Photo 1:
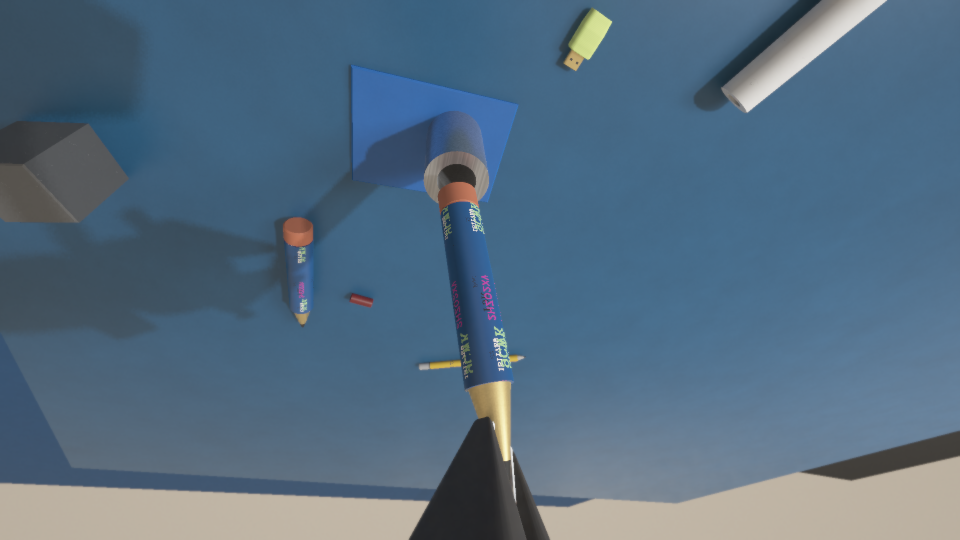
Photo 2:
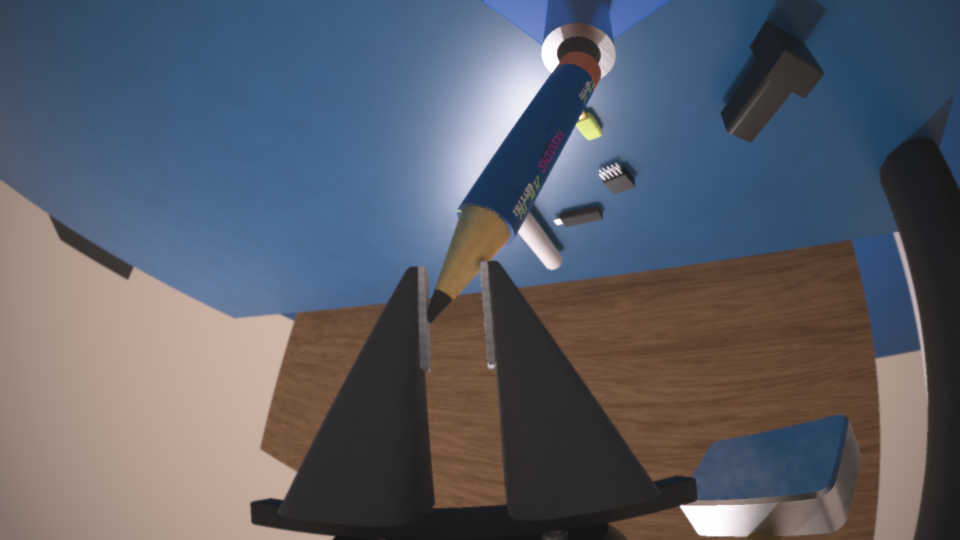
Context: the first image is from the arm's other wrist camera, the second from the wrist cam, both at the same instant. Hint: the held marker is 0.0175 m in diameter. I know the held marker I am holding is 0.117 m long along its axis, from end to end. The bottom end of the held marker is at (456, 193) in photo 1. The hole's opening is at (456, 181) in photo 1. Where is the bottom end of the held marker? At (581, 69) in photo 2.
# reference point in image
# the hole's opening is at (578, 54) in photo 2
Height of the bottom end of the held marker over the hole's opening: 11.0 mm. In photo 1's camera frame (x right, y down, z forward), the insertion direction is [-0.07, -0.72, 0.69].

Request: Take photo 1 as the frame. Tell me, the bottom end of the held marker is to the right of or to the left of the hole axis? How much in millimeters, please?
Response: Left, 0.3 mm
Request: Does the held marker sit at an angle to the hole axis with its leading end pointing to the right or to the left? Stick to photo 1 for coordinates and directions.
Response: Left
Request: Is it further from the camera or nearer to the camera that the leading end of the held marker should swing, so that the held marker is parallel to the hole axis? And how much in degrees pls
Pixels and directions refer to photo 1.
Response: Further, 17 deg
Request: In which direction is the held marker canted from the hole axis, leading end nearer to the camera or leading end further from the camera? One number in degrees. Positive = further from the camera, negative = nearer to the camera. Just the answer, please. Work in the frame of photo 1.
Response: -17
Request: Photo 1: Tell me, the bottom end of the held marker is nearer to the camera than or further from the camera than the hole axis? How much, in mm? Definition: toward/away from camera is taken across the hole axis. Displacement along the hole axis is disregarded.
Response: Nearer, 0.8 mm
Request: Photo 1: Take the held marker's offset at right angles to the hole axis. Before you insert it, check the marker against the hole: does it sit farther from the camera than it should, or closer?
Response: Closer
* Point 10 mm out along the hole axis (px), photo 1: (457, 193)
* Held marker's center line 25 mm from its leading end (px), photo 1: (464, 239)
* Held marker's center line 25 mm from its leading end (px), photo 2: (561, 101)
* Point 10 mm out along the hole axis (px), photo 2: (578, 67)
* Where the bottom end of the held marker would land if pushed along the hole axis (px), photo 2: (580, 55)
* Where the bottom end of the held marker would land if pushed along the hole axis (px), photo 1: (455, 180)
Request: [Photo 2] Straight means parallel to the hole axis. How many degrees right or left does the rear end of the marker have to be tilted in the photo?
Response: 17° right.
